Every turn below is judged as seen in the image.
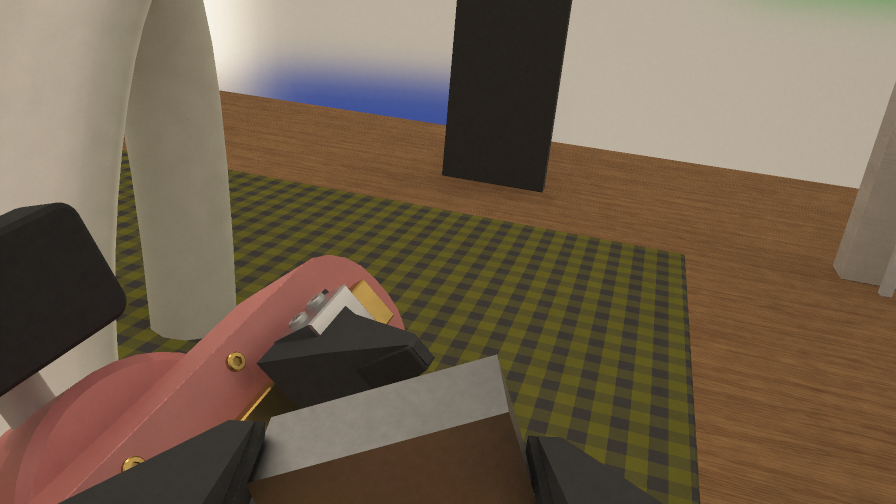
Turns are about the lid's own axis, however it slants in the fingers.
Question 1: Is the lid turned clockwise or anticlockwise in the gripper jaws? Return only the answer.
anticlockwise
